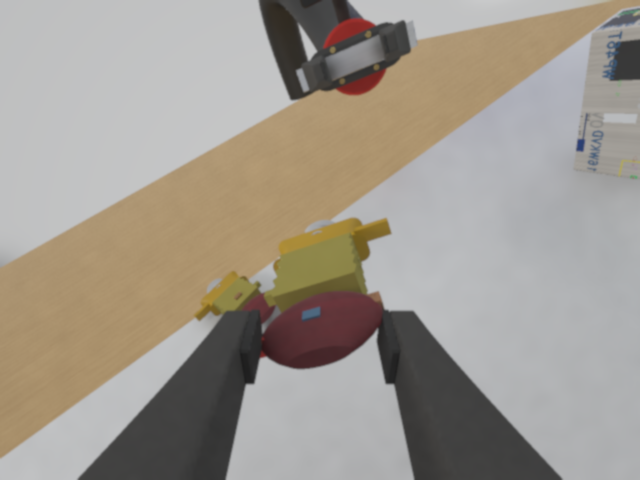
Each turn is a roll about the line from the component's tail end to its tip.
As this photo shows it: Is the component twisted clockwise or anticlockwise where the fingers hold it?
Anticlockwise
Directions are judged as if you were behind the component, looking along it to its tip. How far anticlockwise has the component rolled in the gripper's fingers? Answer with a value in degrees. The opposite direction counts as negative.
20
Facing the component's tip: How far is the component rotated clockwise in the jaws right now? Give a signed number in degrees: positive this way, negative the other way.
20
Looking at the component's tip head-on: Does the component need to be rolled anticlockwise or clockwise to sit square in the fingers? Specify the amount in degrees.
Anticlockwise, 20°
